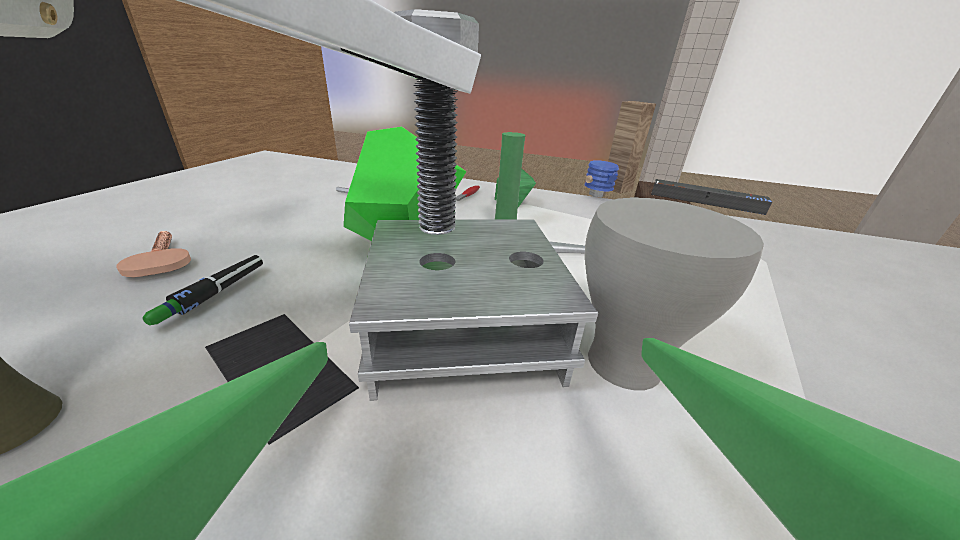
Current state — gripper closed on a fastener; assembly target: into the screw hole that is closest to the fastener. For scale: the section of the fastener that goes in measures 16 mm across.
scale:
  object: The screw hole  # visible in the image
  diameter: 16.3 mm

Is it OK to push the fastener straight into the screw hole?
Yes. It's lined up and straight, so push it straight in.
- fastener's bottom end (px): (437, 227)
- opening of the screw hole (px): (437, 261)
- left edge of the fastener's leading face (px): (420, 227)
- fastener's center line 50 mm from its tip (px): (435, 98)
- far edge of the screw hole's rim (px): (437, 253)
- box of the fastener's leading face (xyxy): [420, 221, 454, 234]
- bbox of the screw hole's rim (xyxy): [419, 253, 455, 270]
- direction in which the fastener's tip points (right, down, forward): [-0.05, 0.85, 0.52]
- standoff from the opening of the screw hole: 16.4 mm
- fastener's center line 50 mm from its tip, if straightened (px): (435, 98)
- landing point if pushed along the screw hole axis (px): (437, 261)
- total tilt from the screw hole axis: 0°
